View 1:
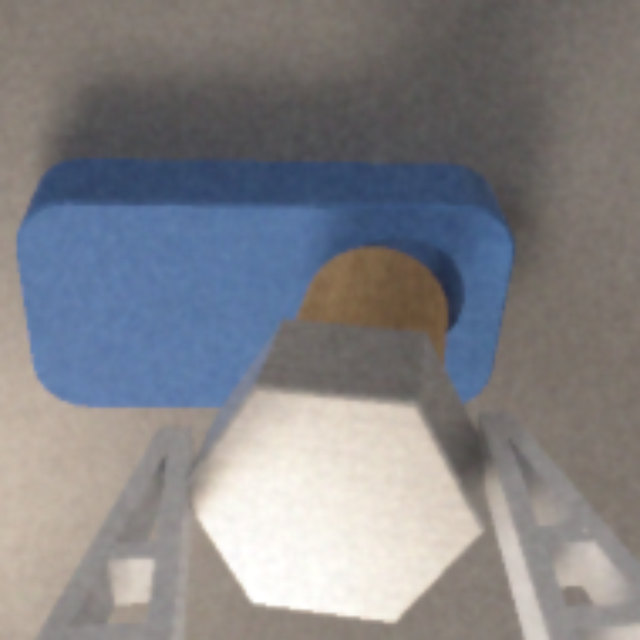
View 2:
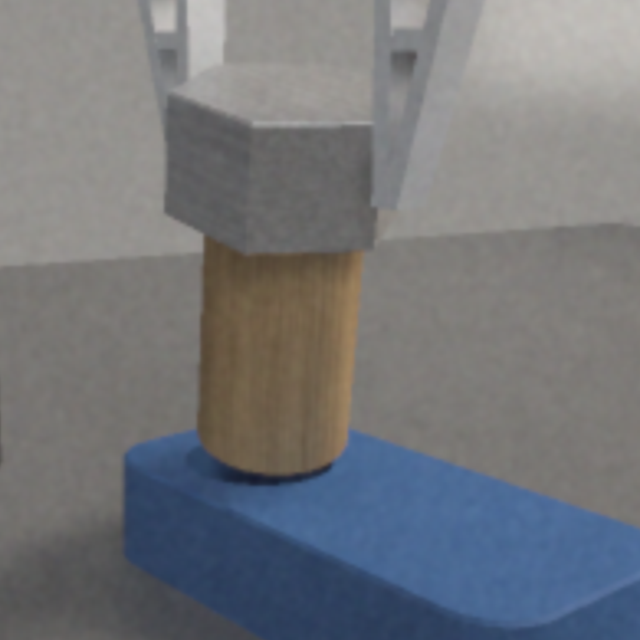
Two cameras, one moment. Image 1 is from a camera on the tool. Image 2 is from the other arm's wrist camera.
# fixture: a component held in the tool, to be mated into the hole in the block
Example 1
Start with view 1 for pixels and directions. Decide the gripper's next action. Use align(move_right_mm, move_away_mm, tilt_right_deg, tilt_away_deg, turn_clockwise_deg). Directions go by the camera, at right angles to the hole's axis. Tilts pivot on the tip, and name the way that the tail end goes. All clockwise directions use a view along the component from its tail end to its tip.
align(3.8, 1.8, 9, 11, 0)
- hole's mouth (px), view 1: [393, 300]
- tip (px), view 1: [374, 315]
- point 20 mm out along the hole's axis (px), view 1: [407, 363]
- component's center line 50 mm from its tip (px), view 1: [338, 467]
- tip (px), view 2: [272, 431]
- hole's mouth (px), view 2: [259, 459]
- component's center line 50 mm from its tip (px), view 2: [289, 153]
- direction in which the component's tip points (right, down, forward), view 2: [-0.04, 0.93, 0.37]
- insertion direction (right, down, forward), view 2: [-0.01, 0.99, 0.14]
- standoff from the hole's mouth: 6 mm
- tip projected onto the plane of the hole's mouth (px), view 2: [271, 466]
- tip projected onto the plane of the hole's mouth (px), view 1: [371, 296]

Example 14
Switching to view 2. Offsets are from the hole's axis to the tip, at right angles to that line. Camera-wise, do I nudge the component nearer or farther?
farther

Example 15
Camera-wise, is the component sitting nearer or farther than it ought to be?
nearer

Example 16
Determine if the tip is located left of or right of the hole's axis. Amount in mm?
right, 2 mm
